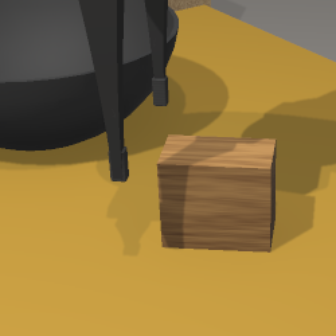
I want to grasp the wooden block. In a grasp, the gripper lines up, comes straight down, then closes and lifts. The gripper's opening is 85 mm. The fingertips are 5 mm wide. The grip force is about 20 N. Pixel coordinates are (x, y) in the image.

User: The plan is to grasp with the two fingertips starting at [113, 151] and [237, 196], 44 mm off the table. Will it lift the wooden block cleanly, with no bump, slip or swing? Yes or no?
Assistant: No
